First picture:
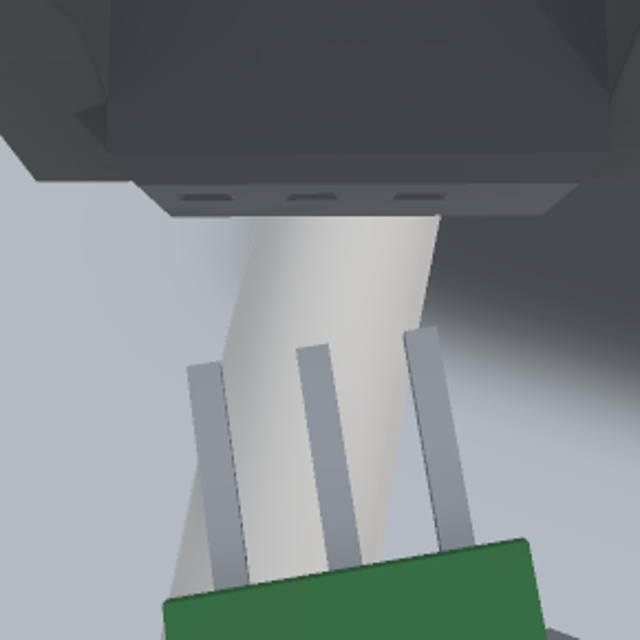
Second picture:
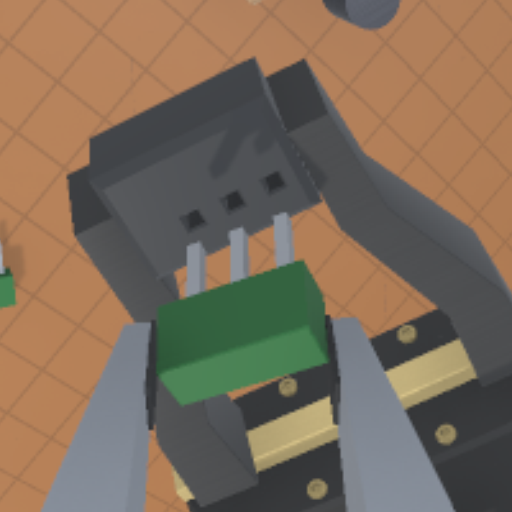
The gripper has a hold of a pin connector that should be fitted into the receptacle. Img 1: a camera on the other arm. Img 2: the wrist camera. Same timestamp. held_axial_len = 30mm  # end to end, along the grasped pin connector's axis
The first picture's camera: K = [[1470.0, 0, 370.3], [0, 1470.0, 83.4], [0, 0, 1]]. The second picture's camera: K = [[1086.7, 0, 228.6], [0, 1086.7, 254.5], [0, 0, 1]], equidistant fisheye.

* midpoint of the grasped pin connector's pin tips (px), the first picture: [312, 348]
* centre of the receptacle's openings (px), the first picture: [312, 196]
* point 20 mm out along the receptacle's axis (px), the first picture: [312, 472]
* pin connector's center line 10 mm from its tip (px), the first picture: [333, 487]
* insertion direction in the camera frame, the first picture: [-0.01, -0.98, 0.19]
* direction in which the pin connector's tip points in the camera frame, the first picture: [-0.16, -0.94, 0.31]
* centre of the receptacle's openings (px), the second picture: [233, 201]
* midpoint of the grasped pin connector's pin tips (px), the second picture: [239, 233]
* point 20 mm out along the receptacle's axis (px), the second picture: [245, 263]
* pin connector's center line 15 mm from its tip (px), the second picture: [240, 297]
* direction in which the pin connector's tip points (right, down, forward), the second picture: [-0.01, -0.69, 0.72]
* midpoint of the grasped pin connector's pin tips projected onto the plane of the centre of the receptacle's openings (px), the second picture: [232, 200]
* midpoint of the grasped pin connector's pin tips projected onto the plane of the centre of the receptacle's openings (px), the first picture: [312, 197]
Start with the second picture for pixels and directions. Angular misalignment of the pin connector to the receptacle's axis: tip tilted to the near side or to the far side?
near side
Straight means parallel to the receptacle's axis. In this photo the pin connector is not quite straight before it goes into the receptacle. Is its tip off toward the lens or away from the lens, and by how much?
Toward the lens, 10°
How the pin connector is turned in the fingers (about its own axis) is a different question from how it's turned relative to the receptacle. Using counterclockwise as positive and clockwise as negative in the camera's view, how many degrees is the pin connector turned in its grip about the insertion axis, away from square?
+23°
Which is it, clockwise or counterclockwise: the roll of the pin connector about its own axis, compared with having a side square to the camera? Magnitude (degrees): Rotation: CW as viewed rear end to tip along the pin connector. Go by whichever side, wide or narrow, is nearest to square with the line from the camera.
counterclockwise, 23°
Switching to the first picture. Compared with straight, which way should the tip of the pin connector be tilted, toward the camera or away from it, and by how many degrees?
Toward the camera, 8°
